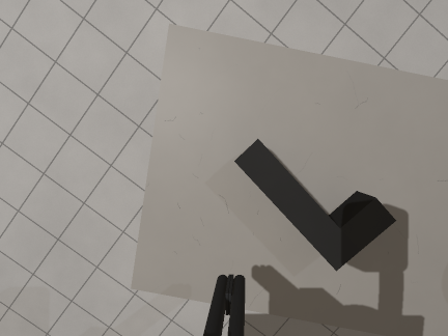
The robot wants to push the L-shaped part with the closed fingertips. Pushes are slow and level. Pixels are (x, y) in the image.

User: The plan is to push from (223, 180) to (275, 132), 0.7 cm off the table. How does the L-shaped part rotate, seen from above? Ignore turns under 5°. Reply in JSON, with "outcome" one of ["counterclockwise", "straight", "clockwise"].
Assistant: {"outcome": "clockwise"}
